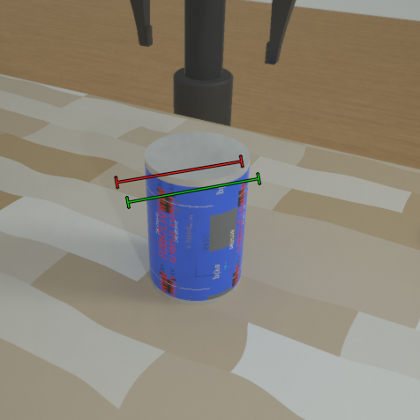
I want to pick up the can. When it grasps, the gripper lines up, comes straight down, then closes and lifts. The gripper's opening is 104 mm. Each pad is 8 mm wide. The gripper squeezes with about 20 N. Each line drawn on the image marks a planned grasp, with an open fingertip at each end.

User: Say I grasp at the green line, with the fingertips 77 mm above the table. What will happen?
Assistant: It's held firmly, and lifts cleanly.
